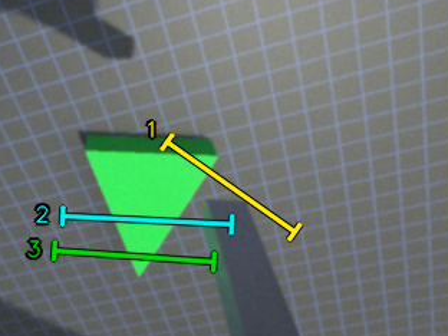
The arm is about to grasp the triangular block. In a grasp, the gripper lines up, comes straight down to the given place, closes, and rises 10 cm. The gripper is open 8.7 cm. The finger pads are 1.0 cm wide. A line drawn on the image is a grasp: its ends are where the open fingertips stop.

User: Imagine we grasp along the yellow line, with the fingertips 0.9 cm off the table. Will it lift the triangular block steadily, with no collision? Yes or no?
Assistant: No
